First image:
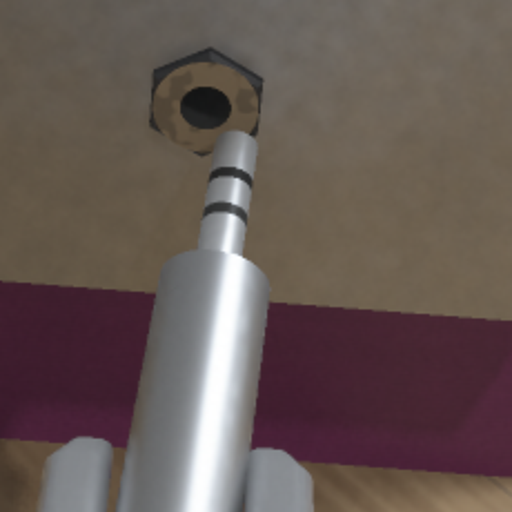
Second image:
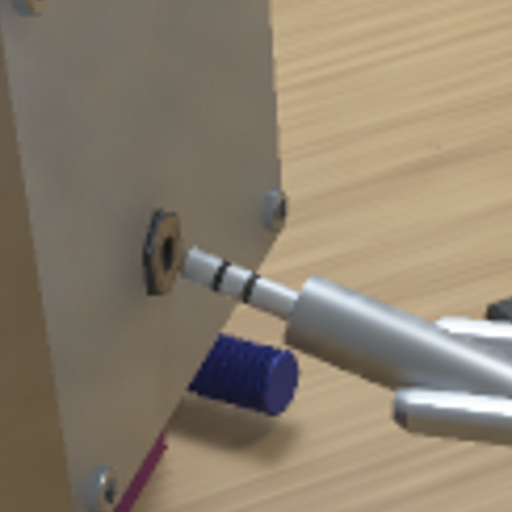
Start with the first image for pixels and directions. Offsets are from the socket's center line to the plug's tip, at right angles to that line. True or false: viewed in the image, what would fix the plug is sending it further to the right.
False
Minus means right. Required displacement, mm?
2.7 mm
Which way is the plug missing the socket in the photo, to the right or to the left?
It's missing it to the right.
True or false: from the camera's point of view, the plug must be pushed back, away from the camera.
False
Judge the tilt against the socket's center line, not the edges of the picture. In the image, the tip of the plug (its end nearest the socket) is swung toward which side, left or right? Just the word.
right
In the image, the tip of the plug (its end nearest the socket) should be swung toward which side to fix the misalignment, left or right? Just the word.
left
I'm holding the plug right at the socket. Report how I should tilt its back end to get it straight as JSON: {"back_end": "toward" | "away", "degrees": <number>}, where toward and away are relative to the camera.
{"back_end": "toward", "degrees": 16}
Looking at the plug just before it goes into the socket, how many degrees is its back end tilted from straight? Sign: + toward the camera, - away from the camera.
-16°
